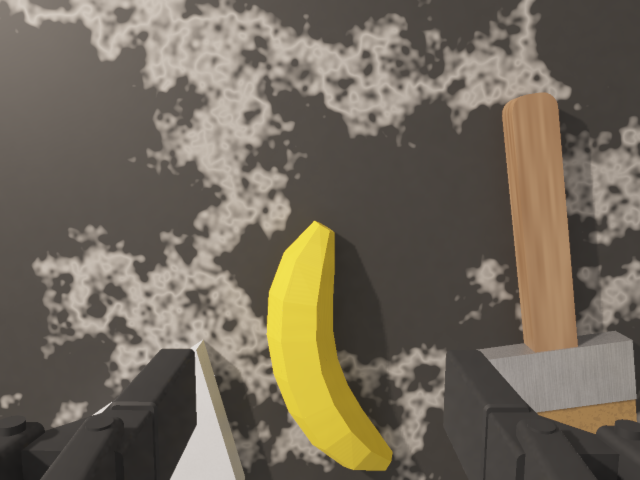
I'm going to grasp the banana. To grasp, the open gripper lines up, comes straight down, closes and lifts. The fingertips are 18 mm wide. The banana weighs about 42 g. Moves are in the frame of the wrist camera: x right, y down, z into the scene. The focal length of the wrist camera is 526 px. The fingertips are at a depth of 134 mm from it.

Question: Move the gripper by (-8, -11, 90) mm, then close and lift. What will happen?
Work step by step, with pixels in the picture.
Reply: Open fingertips: (228, 303) and (376, 304)
Their height above the table: 7 mm
Way in: clear.
The fingers overlap it by 17 mm from their tips.
Width at the pads: 27 mm
Once gripped, the pads press on it head-on.
Weight: about 42 g
Center of mass: (317, 363), 27 mm horizontally from the middle of where it's gripped
The pads can hold that.
Answer: It's held firmly, and lifts cleanly.

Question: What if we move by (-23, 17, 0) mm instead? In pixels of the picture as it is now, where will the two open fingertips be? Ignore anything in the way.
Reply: (105, 455) and (352, 457)

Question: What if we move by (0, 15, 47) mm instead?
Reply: (228, 394) and (411, 395)

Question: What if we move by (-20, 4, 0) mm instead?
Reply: (119, 402) and (367, 403)

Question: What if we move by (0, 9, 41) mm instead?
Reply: (225, 381) and (415, 382)
